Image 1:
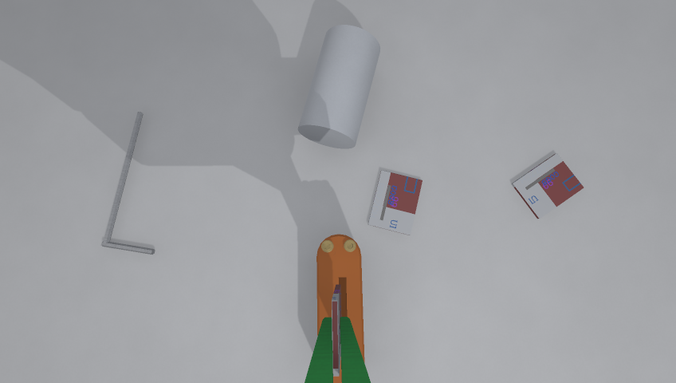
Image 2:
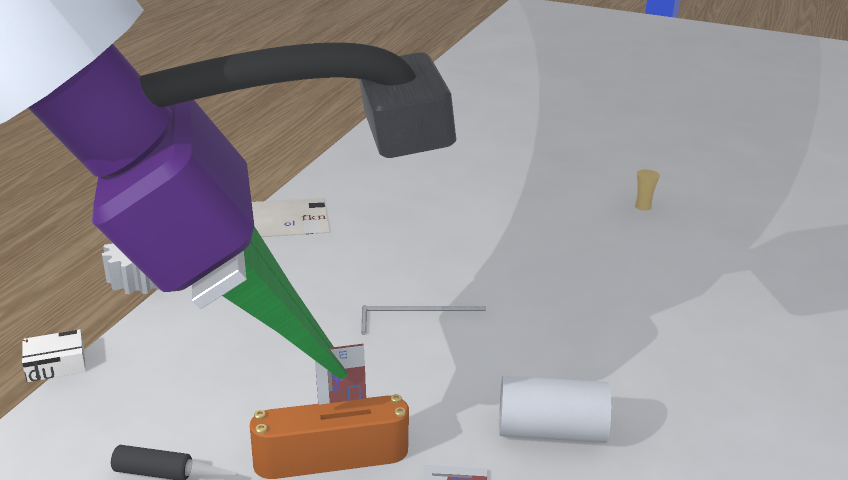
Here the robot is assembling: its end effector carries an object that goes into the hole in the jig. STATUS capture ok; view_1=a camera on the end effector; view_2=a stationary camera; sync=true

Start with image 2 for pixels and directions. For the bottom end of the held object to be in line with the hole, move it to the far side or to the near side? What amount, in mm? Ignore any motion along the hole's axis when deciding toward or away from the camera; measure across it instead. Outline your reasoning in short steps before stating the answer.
Leading end at (342, 400), hole at (345, 414)
Gap along the axis ≈ 7.7 mm
Pushed straight in, it lands at (342, 412)
Its miss has a component of 2.2 px to the far side
Scale that way ≈ 1.31 px/mm
Offset = 2.2 / 1.31 = 1.7 mm
Answer: Near side, 1.7 mm
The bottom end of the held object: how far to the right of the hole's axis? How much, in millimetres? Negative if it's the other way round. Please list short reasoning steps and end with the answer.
Leading end at (342, 400), hole at (345, 414)
Gap along the axis ≈ 7.7 mm
Pushed straight in, it lands at (342, 412)
Its miss has a component of 3.2 px left
Scale that way ≈ 2.0 px/mm
Offset = 3.2 / 2.0 = 1.6 mm
Answer: -1.6
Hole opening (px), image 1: (343, 305)
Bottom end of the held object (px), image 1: (338, 313)
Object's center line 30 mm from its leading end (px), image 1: (335, 336)
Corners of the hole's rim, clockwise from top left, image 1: (338, 277), (346, 277), (347, 335), (339, 335)
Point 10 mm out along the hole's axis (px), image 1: (343, 310)
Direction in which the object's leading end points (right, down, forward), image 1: [0.04, 0.12, 0.99]
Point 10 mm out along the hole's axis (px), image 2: (345, 398)
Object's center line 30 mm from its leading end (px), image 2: (339, 350)
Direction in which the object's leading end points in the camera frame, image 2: [0.01, 0.88, 0.48]
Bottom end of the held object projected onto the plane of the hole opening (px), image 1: (338, 309)
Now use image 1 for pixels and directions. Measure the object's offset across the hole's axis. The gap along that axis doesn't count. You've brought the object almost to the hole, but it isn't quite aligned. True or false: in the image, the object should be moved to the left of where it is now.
False
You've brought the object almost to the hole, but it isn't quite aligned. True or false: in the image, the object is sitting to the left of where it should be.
True
